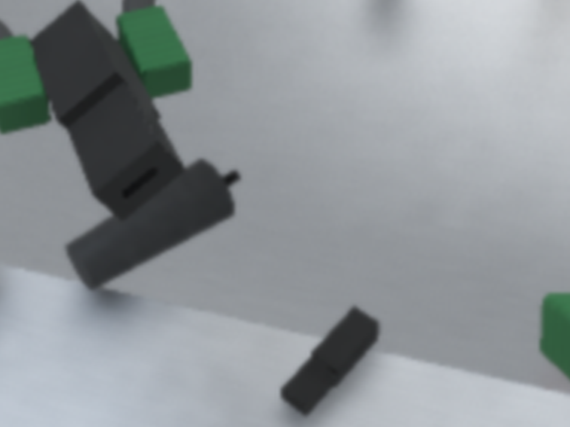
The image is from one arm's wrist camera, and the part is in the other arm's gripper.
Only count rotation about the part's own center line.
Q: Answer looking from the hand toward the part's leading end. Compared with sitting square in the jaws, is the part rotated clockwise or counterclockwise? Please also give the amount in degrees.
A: Clockwise, 31°
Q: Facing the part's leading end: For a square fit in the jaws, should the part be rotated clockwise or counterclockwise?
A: Clockwise
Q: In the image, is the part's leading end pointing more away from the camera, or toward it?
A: Toward
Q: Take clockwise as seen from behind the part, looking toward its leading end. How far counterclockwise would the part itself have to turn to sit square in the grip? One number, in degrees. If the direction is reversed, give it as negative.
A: 31
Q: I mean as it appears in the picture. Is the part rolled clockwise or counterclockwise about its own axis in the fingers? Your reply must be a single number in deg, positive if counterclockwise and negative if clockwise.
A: 31
